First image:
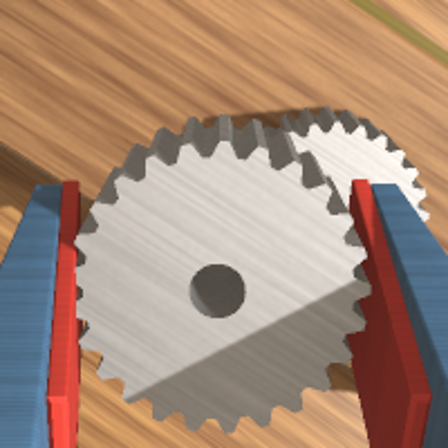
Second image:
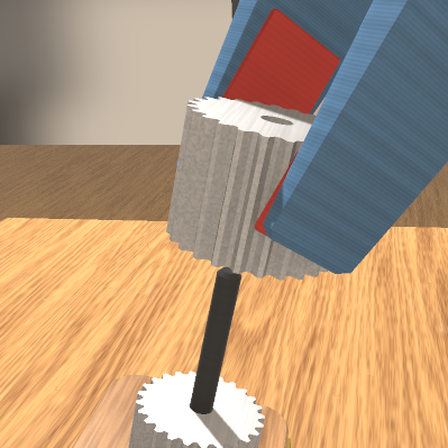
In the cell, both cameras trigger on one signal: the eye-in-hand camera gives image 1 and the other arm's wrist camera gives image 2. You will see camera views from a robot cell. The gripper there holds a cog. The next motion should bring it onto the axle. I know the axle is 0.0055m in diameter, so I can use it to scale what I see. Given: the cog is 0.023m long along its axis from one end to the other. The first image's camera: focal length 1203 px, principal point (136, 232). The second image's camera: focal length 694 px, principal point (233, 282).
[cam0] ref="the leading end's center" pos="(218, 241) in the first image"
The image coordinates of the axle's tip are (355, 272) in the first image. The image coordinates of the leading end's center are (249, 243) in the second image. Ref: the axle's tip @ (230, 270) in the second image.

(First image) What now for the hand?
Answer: Move the cog 18.2 mm to the right and 7.1 mm toward the bottom of the picture. Then push it straight on.
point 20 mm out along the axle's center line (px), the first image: (374, 315)
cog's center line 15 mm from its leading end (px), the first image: (217, 272)
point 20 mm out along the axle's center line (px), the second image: (248, 182)
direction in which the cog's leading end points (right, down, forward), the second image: [-0.19, 0.90, 0.40]
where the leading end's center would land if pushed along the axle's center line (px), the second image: (234, 311)
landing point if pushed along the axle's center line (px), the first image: (218, 217)
